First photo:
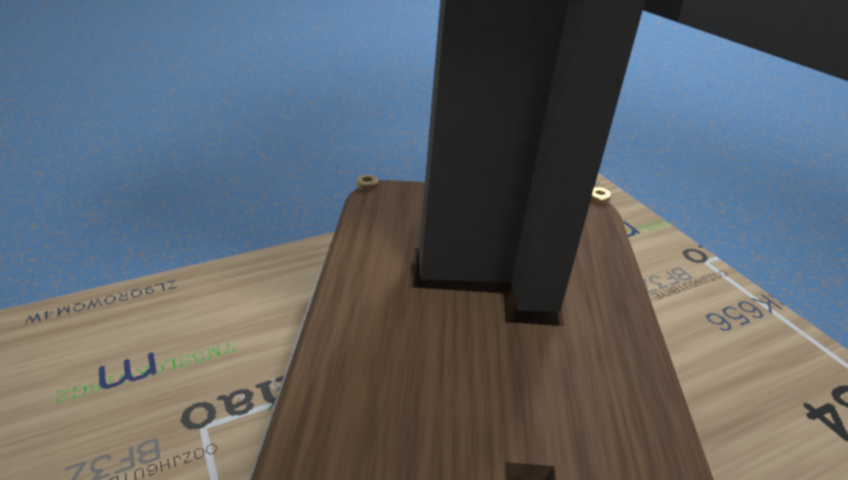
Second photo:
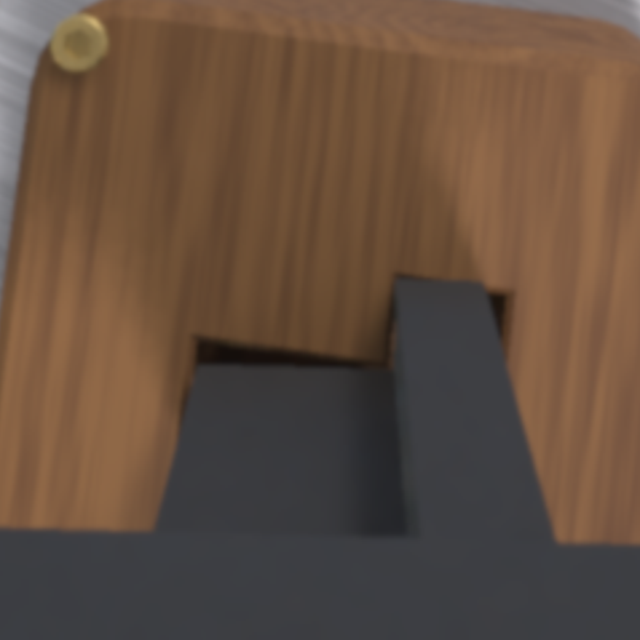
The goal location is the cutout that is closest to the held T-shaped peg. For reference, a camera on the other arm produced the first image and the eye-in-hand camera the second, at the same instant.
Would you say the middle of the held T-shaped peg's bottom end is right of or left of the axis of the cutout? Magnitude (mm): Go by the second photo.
0.0 mm
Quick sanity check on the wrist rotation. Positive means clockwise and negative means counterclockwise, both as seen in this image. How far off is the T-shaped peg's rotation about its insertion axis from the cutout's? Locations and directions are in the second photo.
-6.0°
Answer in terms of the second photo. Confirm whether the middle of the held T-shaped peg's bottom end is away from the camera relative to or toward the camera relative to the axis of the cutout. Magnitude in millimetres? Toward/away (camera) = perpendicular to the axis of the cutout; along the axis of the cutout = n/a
Toward, 0.9 mm
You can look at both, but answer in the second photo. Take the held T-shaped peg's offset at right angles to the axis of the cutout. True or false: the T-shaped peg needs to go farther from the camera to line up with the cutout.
True
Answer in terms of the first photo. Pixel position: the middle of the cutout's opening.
(483, 271)
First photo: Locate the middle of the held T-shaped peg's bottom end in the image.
(483, 265)
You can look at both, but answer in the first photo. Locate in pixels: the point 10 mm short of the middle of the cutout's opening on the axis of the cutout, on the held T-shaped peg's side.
(486, 237)
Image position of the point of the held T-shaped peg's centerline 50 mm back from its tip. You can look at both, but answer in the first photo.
(517, 59)
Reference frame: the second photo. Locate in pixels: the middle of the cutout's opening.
(338, 430)
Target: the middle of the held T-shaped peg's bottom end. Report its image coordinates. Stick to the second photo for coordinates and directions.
(339, 424)
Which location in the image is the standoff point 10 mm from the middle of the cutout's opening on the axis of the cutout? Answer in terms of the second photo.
(332, 463)
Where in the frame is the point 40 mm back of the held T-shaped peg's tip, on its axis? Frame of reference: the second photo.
(336, 584)
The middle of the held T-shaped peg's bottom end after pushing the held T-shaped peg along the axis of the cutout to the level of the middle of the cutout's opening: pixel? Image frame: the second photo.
(339, 421)
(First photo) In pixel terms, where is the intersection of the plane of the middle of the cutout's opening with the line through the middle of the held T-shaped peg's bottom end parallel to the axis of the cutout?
(483, 269)
